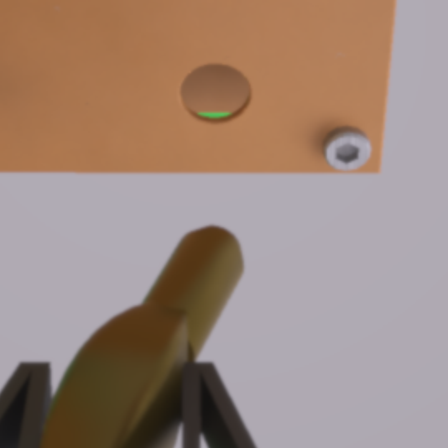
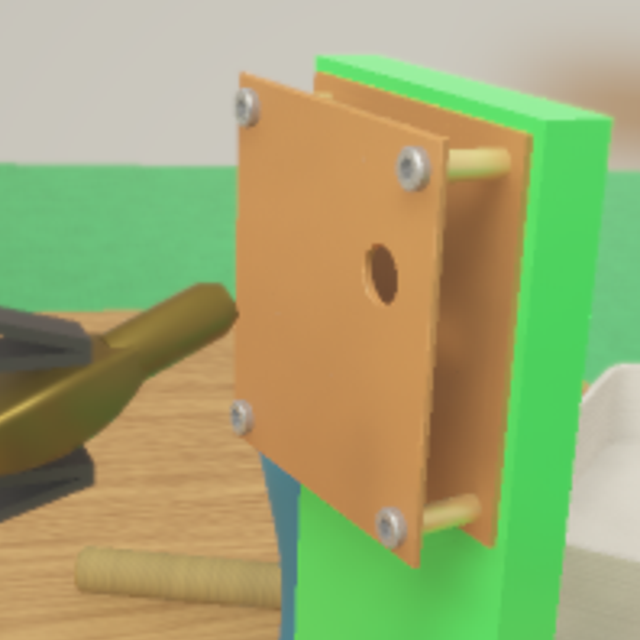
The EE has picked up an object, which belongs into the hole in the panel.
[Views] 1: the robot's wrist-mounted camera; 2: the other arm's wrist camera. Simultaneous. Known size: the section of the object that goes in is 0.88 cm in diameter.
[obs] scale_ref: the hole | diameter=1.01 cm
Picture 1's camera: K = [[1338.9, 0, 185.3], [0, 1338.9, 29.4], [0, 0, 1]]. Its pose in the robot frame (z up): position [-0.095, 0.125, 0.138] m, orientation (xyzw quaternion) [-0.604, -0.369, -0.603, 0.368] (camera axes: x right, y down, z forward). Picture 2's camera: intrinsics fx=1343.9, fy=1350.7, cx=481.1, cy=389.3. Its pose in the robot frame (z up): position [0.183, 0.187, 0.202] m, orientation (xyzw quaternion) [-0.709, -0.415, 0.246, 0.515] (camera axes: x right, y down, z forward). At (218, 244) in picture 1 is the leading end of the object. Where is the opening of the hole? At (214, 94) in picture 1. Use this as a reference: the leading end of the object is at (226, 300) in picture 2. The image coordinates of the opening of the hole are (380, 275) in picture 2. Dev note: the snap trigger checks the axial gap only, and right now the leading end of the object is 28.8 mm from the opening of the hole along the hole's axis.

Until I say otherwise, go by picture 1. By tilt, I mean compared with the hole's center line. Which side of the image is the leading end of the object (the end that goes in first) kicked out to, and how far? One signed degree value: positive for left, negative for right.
-21.9°

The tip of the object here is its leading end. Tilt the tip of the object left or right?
Left

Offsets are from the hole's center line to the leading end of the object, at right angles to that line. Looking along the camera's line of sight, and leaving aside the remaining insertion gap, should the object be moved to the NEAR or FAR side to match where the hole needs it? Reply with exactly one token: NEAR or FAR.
NEAR

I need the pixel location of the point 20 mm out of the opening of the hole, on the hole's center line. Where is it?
(217, 180)

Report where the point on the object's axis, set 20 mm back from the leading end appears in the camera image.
(155, 353)

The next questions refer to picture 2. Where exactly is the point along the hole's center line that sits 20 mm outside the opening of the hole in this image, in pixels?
(269, 288)

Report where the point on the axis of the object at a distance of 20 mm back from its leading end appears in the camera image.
(107, 366)

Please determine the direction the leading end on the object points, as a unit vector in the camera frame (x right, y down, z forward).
[0.77, -0.49, 0.42]

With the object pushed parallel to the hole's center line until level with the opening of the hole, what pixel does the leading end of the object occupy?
(390, 280)

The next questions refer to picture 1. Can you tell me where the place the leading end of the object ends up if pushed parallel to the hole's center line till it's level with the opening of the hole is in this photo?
(214, 112)

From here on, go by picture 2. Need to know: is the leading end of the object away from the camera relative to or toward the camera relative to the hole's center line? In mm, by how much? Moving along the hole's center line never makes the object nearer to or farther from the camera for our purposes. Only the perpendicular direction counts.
3.0 mm toward

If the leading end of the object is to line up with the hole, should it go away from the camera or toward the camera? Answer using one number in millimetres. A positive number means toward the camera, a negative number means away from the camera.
-3.0
